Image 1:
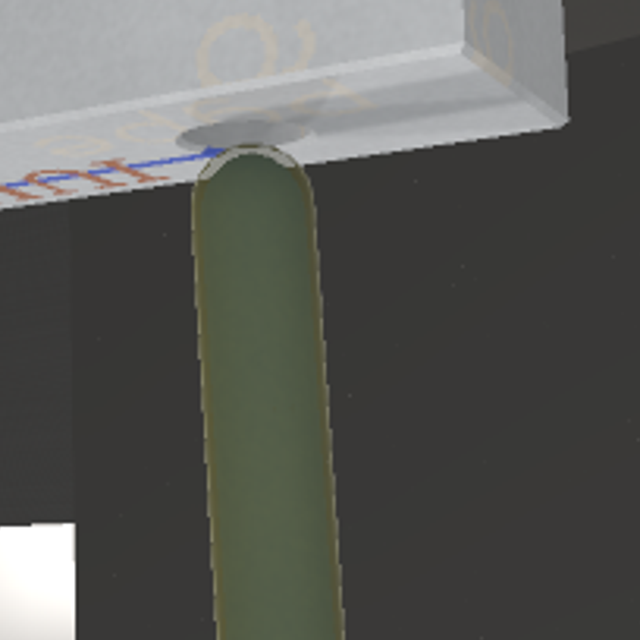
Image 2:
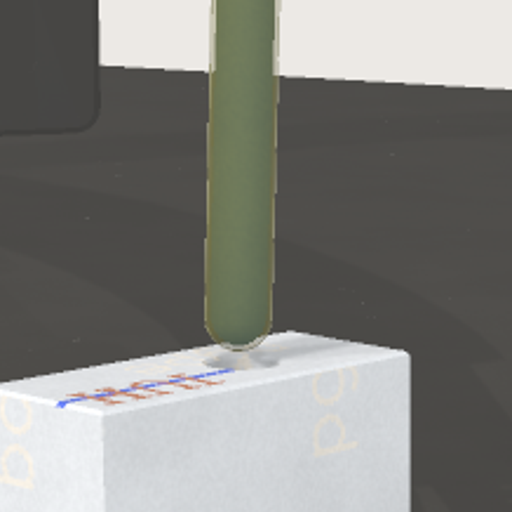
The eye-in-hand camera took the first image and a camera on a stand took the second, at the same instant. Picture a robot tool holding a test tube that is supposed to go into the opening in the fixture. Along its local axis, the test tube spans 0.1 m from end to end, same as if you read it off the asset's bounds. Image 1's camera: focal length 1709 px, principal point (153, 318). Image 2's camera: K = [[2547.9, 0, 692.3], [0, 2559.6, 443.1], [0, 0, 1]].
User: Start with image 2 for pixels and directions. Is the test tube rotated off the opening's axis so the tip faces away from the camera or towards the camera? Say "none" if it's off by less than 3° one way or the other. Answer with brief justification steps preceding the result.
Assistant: If it were straight, the test tube would be seen about 79° from end-on
It's seen about 79° from end-on
Its rear end leans 79 - 79 = 0°
Answer: none
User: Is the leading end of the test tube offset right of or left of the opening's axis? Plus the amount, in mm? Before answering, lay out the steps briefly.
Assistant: Tip at (237, 350), opening at (242, 362)
Gap along the axis ≈ 1.2 mm
Pushed straight in, it lands at (237, 358)
Its miss has a component of 4.8 px left
Scale that way ≈ 7.07 px/mm
Offset = 4.8 / 7.07 = 0.7 mm
Answer: left, 0.7 mm
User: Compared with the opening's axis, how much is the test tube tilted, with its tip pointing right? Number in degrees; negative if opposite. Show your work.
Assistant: Tip at (237, 350)
30 mm back along its center line: (242, 141)
If it were straight, that would be at (234, 140)
The difference has a component of 7.7 px right
At about 7.18 px/mm, that's 7.7 / 7.18 = 1.1 mm
Its rear end leans asin(1.1 / 30) = 2° that way, so its tip points left
Answer: -2
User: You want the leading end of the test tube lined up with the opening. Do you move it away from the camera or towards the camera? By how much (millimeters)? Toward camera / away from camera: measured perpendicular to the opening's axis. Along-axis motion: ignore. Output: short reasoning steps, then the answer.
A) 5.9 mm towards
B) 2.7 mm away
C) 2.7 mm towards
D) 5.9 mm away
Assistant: Image 2: tip at (237, 350), opening at (242, 362)
Image 1: tip at (248, 145), opening at (246, 139)
Let g be the gap along the axis, d the offset away from image 2's camera, and s the offset to the right in image 2
s ≈ -0.7 mm
In image 2 it looks 1.7 mm out along the axis: 0.98 g + 0.19 d = 1.7
In image 1 it looks 0.5 mm out along the axis: 0.97 g - 0.23 d + 0.08 s = 0.5
Solving: g = 1.2 mm, d = 2.7 mm
Answer: C
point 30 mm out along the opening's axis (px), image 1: (257, 518)
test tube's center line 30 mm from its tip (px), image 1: (273, 533)
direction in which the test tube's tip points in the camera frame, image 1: [-0.06, -0.99, 0.14]
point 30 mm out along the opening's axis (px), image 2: (239, 151)
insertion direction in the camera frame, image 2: [-0.03, 0.98, 0.22]
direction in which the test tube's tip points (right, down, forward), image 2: [-0.06, 0.98, 0.21]
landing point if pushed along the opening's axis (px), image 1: (248, 130)
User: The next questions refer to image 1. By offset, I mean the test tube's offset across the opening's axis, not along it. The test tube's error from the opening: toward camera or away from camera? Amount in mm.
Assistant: Toward camera, 2.7 mm.
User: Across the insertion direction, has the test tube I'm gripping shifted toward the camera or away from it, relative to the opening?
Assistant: It has shifted toward the camera.
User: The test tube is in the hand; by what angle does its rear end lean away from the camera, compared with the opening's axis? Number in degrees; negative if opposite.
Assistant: 1
